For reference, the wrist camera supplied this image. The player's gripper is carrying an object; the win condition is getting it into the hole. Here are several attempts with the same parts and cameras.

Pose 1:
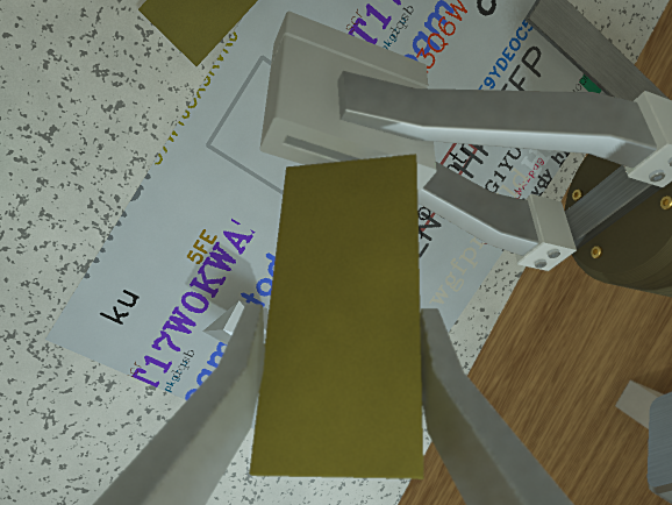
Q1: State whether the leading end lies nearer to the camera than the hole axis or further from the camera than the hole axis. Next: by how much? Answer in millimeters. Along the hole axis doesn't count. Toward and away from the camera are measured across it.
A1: nearer, 0.4 mm
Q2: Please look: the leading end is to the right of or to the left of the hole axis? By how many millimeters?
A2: right, 0.2 mm

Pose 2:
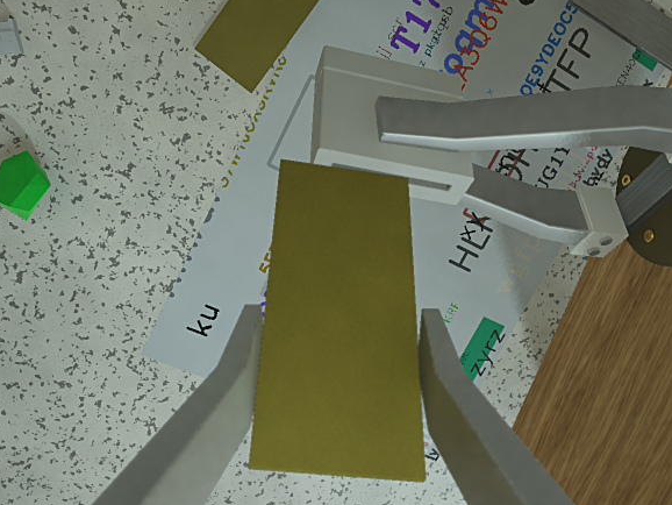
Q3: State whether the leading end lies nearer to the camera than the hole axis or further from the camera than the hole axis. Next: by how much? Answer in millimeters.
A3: nearer, 12.7 mm
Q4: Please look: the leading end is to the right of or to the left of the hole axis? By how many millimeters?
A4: left, 14.9 mm

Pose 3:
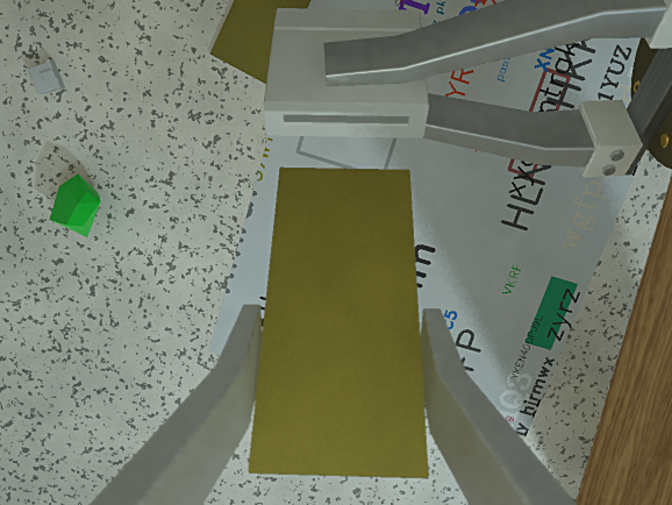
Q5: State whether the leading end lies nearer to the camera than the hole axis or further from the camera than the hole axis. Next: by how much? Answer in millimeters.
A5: 0.0 mm
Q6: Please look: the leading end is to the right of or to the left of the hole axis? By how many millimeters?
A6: 0.0 mm

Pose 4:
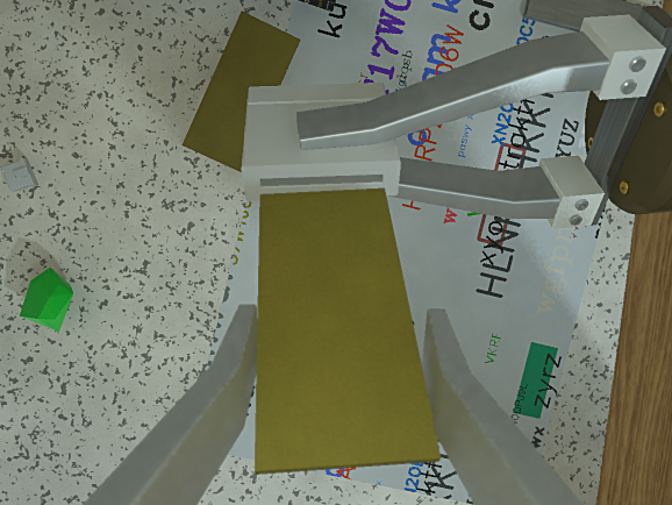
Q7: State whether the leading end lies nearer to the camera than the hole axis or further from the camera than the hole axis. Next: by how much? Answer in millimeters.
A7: nearer, 4.4 mm

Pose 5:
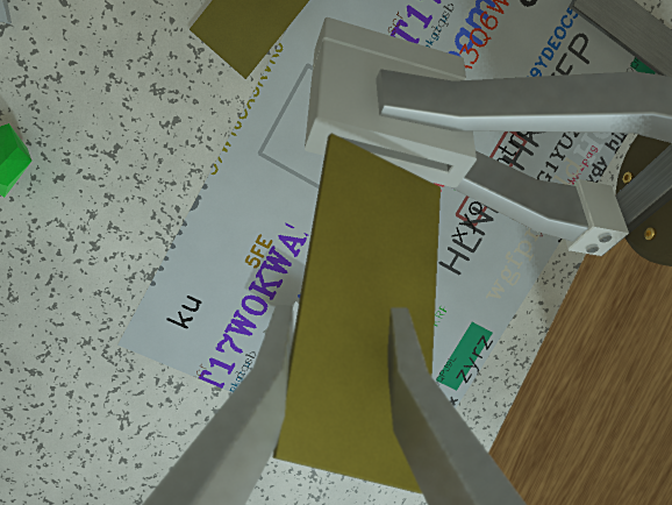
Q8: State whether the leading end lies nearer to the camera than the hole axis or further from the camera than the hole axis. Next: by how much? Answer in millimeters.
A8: nearer, 5.2 mm
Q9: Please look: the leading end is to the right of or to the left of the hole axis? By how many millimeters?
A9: left, 1.3 mm

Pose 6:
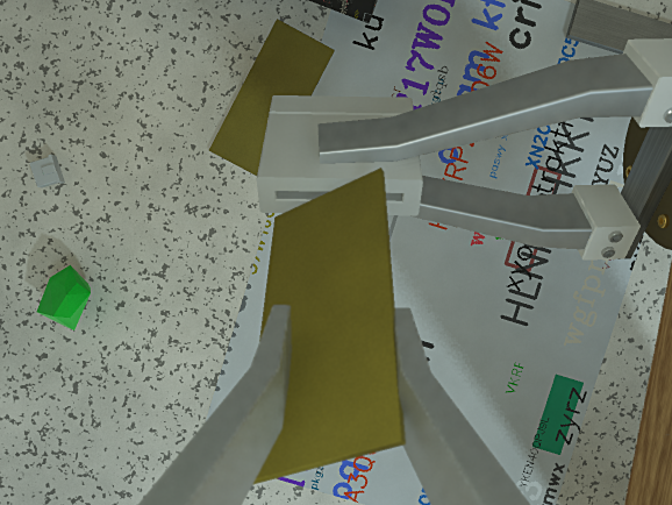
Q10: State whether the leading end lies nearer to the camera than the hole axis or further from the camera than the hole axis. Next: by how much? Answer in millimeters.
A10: nearer, 1.7 mm
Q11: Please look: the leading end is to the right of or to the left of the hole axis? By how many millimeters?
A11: left, 3.8 mm
